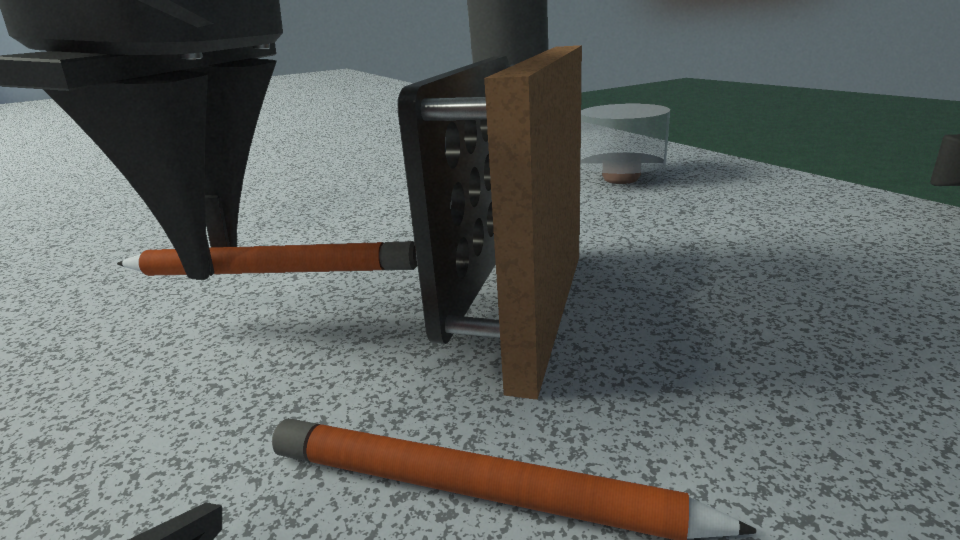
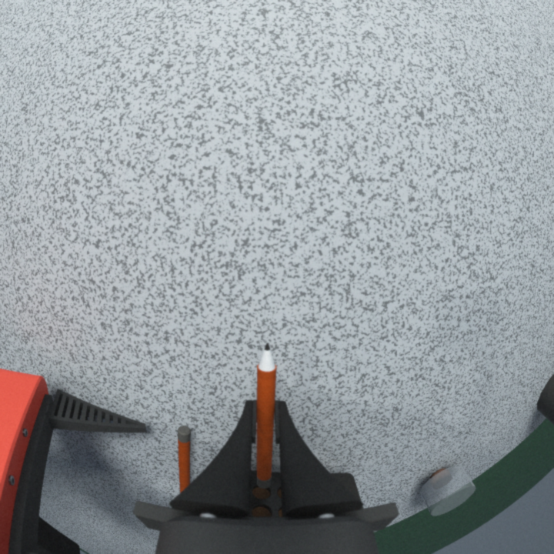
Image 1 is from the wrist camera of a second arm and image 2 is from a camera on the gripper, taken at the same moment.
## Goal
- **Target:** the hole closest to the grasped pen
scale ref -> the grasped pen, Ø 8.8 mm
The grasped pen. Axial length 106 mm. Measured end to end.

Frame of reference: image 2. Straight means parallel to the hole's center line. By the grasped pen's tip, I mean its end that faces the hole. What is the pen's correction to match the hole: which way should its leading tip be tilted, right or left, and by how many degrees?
Left, 8 degrees
